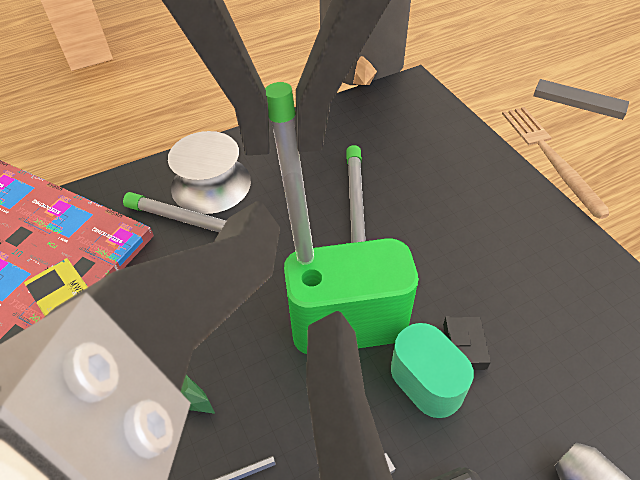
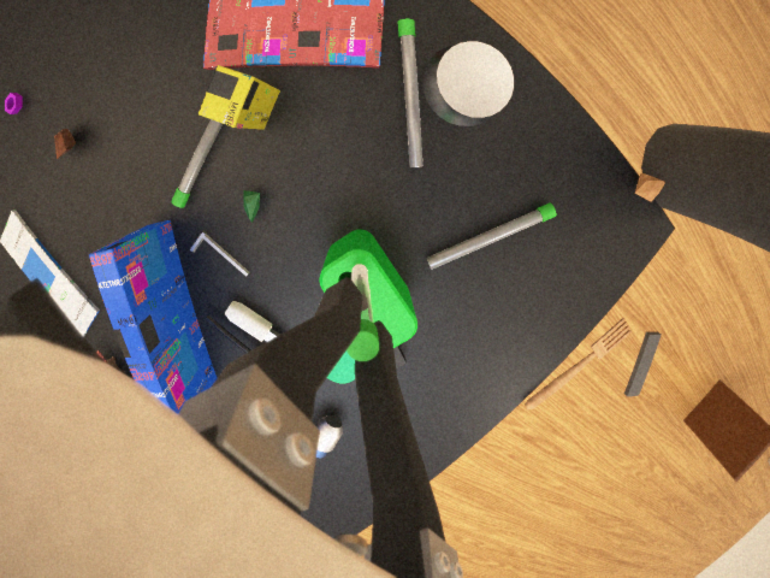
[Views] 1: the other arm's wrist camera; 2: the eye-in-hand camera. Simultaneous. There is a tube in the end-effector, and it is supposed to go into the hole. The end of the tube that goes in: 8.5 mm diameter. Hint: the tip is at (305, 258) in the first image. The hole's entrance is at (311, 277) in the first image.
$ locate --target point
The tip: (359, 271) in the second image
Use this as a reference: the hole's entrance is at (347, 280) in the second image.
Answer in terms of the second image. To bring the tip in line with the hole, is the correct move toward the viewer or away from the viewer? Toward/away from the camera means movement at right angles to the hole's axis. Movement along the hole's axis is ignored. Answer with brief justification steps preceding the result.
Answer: The second image: tip at (359, 271), hole at (347, 280)
The first image: tip at (305, 258), hole at (311, 277)
Let g be the gap along the axis, d the offset away from the second image's camera, and s the offset to the right in the second image
s ≈ 6.2 mm
In the second image it looks -5.6 mm out along the axis: 0.35 g + 0.94 d - 0.04 s = -5.6
In the first image it looks 9.7 mm out along the axis: 0.57 g - 0.46 d + 0.68 s = 9.7
Solving: g = 3.9 mm, d = -7.1 mm
Answer: away

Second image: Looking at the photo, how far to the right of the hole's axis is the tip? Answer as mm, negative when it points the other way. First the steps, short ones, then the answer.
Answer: Tip at (359, 271), hole at (347, 280)
Gap along the axis ≈ 3.8 mm
Pushed straight in, it lands at (359, 269)
Its miss has a component of 11.2 px to the right
Scale that way ≈ 1.82 px/mm
Offset = 11.2 / 1.82 = 6.2 mm
Answer: 6.2

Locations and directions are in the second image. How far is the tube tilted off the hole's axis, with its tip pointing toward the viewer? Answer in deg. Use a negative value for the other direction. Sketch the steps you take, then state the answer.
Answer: Tip at (359, 271)
50 mm back along its center line: (360, 300)
If it were straight, that would be at (357, 310)
The difference has a component of 9.5 px toward the viewer
At about 2.18 px/mm, that's 9.5 / 2.18 = 4.4 mm
Its tail end leans asin(4.4 / 50) = 5° that way, so its tip points away from the viewer
Answer: -5
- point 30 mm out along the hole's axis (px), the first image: (309, 239)
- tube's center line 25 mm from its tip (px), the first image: (300, 223)
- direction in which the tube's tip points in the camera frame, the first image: [0.09, 0.67, 0.74]
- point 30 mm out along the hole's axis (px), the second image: (344, 301)
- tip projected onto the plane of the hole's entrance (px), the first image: (306, 263)

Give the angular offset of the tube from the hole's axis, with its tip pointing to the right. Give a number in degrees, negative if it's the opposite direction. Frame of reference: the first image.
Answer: 3

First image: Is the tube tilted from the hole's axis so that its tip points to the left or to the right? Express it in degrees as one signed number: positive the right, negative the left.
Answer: 3
